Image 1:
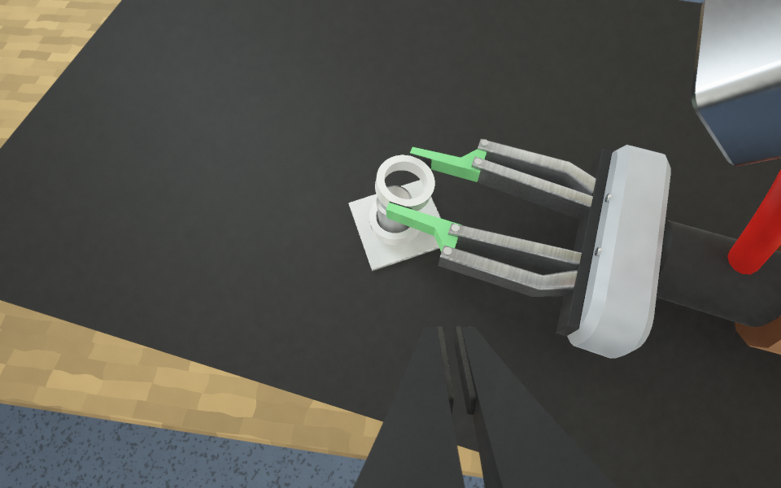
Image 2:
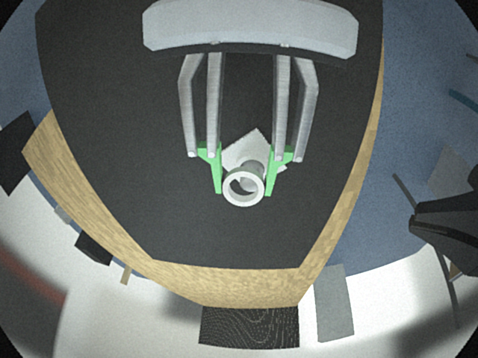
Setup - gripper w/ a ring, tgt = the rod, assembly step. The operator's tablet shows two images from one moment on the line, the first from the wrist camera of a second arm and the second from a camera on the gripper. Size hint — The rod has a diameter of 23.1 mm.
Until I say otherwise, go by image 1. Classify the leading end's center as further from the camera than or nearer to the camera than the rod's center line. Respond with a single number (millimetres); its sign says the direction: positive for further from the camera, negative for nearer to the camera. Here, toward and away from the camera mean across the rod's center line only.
5.6
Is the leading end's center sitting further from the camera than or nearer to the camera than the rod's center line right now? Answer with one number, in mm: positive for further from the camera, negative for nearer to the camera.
5.6
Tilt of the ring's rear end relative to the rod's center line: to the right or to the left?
Right
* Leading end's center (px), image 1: (403, 188)
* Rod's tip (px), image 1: (394, 199)
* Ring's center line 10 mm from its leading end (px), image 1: (405, 180)
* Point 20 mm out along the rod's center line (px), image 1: (392, 181)
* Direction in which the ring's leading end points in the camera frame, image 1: [-0.13, 0.38, 0.92]
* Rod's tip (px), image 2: (251, 184)
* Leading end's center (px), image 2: (243, 183)
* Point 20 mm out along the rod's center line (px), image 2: (251, 200)
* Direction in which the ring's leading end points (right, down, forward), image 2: [0.08, -0.51, 0.86]
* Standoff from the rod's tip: 3.4 mm
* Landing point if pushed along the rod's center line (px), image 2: (244, 181)
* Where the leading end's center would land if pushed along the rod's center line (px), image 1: (403, 191)
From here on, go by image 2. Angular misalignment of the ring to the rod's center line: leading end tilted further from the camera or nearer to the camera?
Further
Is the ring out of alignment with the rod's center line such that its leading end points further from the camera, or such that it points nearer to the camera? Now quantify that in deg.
Further, 10 degrees
